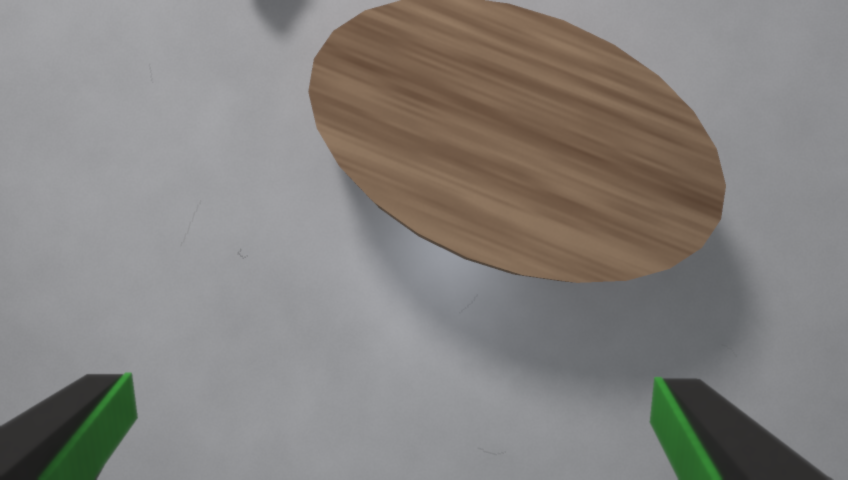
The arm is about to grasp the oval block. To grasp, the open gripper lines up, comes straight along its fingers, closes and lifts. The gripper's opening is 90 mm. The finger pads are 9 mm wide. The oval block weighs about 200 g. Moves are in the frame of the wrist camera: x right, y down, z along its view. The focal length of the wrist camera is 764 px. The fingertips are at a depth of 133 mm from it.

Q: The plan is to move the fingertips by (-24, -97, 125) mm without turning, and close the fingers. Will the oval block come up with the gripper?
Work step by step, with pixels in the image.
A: Open fingertips: (204, 33) and (470, 33)
Their height above the table: 39 mm
Way in: clear.
Between the pads: nothing. They close 6 mm short of it.
Answer: No.

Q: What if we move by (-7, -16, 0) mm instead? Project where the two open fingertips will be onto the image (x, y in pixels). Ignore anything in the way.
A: (93, 304) and (608, 308)

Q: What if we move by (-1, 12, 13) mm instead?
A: (154, 441) and (624, 446)

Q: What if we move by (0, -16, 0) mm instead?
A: (135, 304) and (651, 308)

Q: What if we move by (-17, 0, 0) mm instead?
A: (39, 395) and (554, 399)

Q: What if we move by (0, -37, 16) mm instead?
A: (165, 191) and (627, 193)
